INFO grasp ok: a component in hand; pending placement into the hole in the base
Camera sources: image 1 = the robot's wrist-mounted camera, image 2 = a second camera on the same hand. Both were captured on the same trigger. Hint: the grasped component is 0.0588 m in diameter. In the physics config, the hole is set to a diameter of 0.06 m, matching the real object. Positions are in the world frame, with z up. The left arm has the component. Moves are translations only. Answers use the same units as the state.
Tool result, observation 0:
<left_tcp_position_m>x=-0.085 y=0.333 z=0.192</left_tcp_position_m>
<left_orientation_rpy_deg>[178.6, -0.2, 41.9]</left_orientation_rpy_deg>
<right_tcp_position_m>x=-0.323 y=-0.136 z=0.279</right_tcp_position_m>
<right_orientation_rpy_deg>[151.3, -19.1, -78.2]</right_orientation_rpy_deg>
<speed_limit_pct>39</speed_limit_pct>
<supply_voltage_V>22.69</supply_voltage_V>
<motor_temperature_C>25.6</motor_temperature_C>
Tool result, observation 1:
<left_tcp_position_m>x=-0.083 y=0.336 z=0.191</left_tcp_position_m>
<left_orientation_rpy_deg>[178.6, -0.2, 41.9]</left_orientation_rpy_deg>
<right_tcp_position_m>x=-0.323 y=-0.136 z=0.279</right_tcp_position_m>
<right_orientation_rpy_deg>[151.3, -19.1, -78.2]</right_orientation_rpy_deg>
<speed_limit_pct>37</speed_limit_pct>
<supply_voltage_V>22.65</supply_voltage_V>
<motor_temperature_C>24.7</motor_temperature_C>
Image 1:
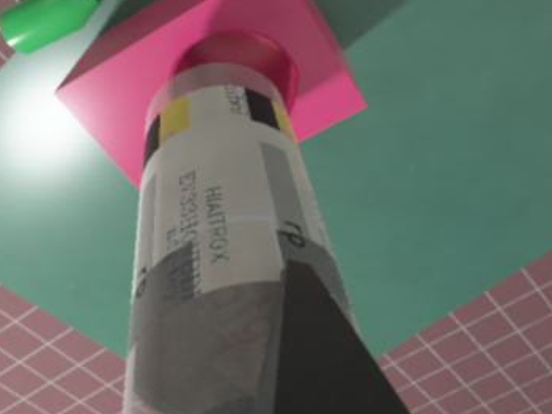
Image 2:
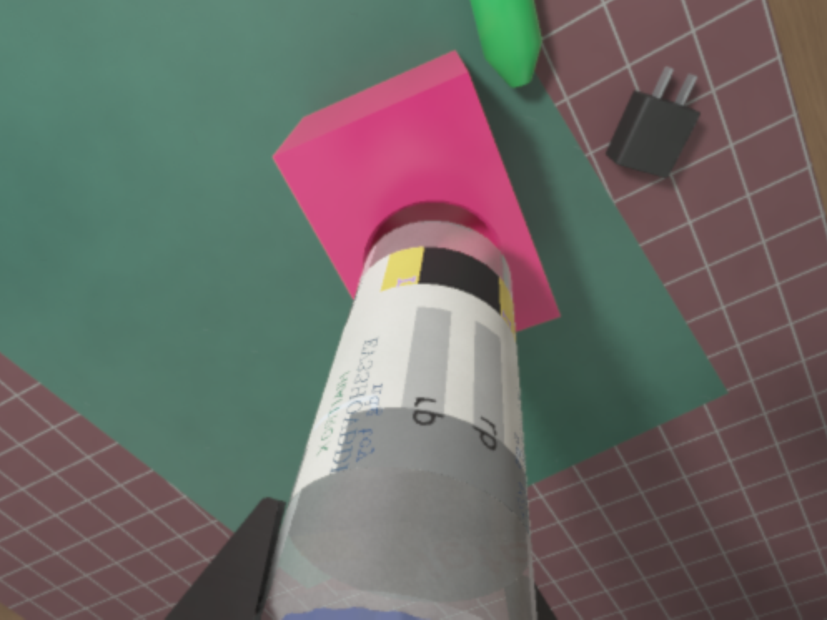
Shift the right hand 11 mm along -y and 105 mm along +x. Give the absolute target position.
x=-0.218 y=-0.147 z=0.279
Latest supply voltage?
22.65 V
